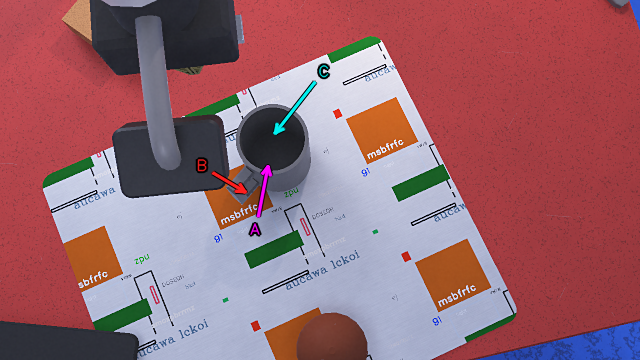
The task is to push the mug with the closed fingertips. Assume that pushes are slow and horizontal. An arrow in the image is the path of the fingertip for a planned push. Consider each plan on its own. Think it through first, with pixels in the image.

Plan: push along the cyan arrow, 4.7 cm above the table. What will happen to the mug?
Center of mass: (271, 156)
Path: (314, 82) to (275, 132)
Looking along the push, its line passes 1.0 cm right of the center of mass.
Pushing on the right turns it counterclockwise.
Answer: It slides, and turns counterclockwise by about 20° (seen from above).

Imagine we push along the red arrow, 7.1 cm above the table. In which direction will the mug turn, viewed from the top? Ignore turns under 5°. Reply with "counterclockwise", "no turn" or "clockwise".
Center of mass: (271, 156)
Path: (213, 173) to (245, 191)
Looking along the push, its line passes 4.8 cm right of the center of mass.
Pushing on the right turns it counterclockwise.
Answer: counterclockwise
